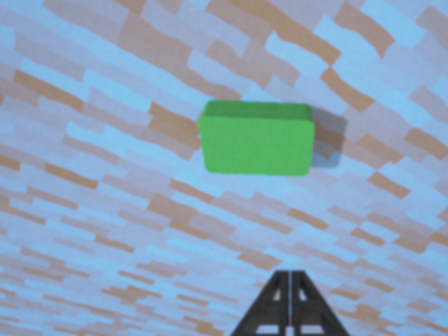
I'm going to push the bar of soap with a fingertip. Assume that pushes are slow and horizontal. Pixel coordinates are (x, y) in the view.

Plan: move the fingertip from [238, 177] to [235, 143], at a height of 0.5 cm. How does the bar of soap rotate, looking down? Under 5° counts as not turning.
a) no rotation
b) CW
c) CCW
b
